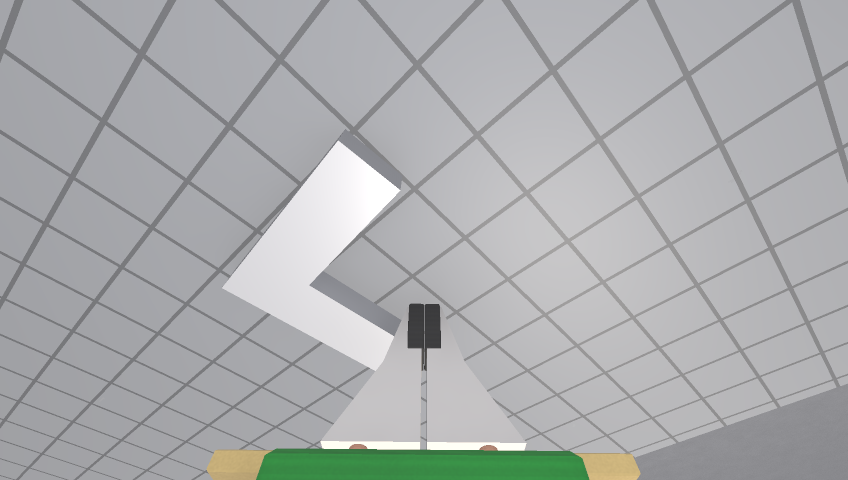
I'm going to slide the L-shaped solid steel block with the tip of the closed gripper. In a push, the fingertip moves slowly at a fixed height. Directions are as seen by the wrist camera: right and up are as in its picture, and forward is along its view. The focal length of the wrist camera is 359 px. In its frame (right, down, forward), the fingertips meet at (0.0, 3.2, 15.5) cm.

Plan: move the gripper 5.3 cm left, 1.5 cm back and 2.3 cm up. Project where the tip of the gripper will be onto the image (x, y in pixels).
(288, 264)

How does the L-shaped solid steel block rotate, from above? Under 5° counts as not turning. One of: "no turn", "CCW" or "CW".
no turn

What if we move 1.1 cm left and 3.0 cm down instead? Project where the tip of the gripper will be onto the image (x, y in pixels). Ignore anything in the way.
(398, 384)

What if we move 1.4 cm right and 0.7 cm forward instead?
(454, 310)
